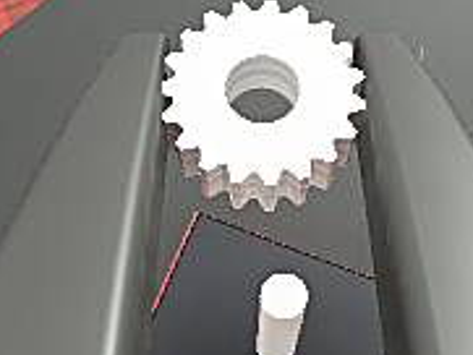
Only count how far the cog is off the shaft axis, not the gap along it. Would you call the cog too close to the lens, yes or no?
No
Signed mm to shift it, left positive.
-6.3 mm
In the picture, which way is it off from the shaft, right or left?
left
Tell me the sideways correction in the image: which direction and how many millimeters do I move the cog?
Right, 6.3 mm
